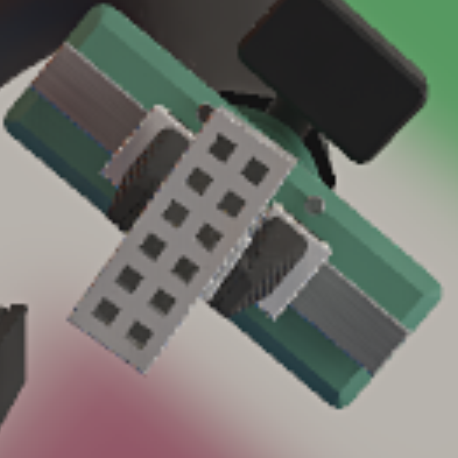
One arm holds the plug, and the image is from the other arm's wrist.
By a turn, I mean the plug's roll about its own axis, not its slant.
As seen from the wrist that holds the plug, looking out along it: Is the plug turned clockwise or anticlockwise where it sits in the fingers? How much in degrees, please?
5° clockwise

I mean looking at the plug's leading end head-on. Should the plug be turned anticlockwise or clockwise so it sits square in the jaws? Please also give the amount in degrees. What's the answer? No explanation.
5° clockwise

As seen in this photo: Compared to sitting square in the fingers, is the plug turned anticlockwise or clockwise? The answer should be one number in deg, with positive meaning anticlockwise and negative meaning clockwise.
5

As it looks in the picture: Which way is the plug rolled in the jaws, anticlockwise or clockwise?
anticlockwise
